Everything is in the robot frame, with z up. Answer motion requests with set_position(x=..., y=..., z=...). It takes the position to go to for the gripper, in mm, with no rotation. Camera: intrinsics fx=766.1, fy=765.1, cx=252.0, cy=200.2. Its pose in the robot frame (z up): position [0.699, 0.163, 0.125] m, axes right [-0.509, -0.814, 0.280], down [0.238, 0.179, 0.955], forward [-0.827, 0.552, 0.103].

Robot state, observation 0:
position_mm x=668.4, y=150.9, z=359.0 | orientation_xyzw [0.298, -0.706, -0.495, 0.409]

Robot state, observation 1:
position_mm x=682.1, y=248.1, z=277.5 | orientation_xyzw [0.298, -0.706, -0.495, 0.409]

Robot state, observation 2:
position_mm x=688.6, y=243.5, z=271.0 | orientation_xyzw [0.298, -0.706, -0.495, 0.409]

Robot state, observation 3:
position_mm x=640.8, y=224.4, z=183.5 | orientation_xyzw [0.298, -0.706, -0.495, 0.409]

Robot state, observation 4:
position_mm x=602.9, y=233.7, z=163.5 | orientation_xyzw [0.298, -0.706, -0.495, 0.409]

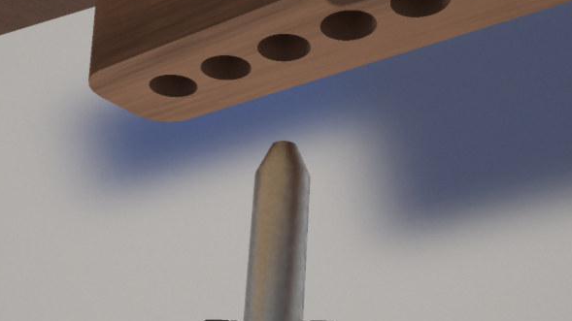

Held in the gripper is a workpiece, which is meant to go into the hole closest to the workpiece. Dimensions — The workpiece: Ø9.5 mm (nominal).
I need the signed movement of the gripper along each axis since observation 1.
x=-79.2, y=-14.4, z=-114.0
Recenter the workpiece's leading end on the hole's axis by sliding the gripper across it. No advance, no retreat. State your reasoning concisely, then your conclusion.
Now at x=602.9, y=233.7, z=163.5
Move by x=-2.1, y=1.7, z=1.2
x: 602.9 - 2.1 = 600.8
y: 233.7 + 1.7 = 235.4
z: 163.5 + 1.2 = 164.7
Final answer: set_position(x=600.8, y=235.4, z=164.7)
